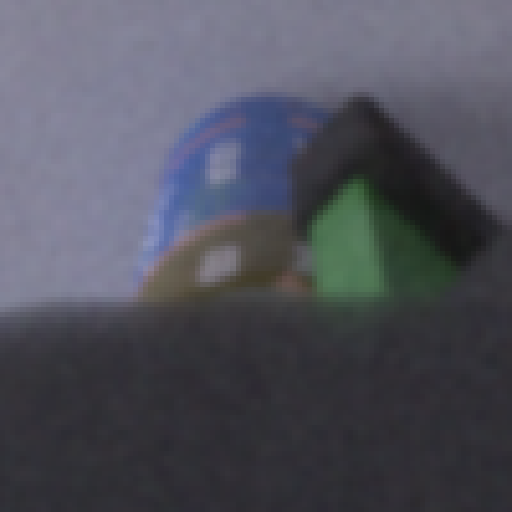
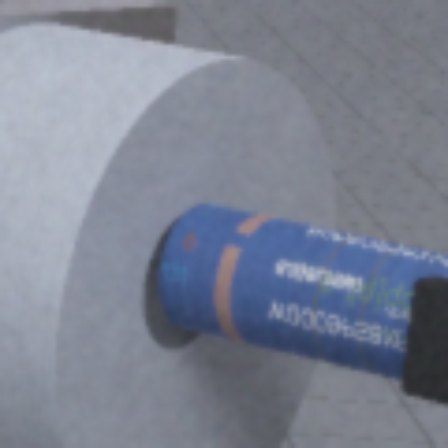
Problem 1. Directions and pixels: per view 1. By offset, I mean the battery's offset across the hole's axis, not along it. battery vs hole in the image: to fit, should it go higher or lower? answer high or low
low
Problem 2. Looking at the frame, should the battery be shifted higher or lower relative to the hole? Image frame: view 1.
Lower
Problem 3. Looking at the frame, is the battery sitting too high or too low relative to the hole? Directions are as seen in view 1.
Too high
